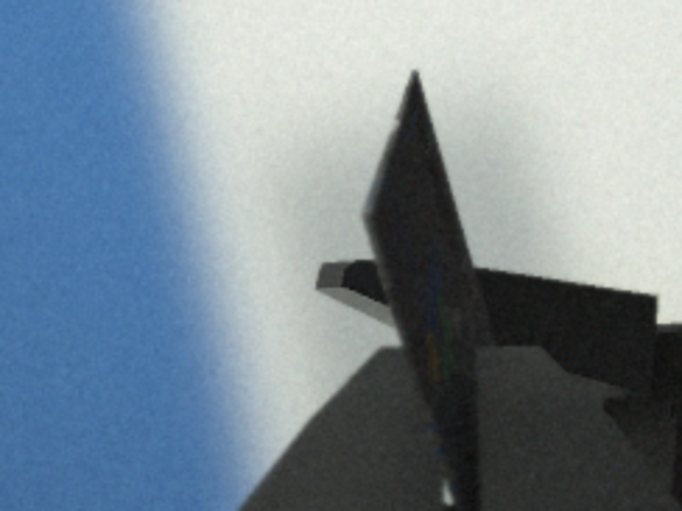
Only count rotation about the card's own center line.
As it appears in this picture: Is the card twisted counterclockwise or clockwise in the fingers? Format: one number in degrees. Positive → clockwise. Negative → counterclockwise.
-15
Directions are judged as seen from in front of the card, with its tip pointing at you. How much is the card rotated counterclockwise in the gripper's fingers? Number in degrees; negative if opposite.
-15
